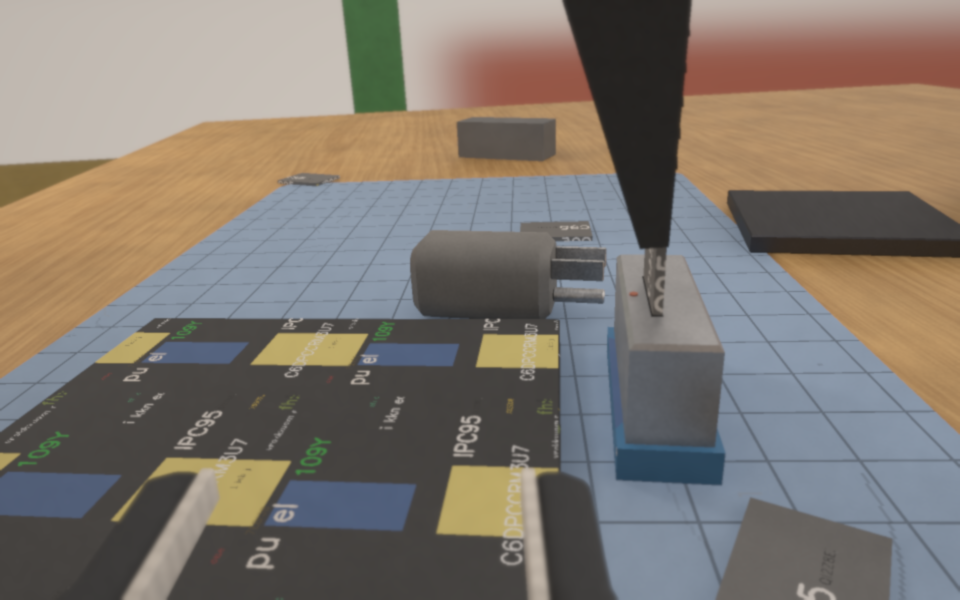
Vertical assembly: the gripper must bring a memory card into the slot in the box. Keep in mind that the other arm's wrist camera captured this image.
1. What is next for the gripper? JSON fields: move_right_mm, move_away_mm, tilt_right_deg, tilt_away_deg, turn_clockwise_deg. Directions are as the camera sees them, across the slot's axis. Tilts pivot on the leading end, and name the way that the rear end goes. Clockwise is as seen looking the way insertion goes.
{"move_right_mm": -0.1, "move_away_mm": 0.0, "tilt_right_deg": 0, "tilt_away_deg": 0, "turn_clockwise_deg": 0}
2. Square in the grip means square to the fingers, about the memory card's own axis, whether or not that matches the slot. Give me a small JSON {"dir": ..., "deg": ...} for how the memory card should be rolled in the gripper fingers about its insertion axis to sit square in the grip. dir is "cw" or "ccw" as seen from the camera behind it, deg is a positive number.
{"dir": "cw", "deg": 8}
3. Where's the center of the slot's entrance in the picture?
(652, 295)
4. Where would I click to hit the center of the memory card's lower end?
(652, 294)
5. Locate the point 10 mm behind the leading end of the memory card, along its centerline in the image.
(654, 252)
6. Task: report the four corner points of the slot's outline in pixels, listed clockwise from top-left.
(641, 276), (652, 276), (663, 317), (651, 316)
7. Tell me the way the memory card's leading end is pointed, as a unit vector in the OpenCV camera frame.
[0.04, 0.92, 0.38]
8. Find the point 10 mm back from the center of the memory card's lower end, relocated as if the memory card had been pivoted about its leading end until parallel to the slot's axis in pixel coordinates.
(654, 252)
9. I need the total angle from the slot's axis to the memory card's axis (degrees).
0
